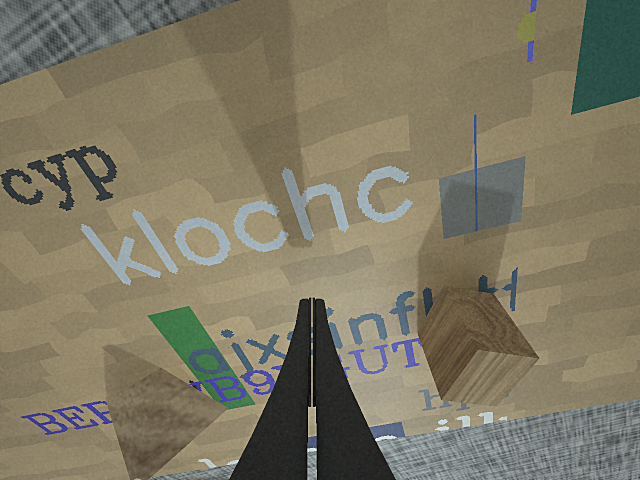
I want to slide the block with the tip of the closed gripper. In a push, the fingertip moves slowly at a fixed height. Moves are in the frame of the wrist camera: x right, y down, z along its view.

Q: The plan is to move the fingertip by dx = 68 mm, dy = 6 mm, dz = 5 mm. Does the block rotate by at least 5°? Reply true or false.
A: true
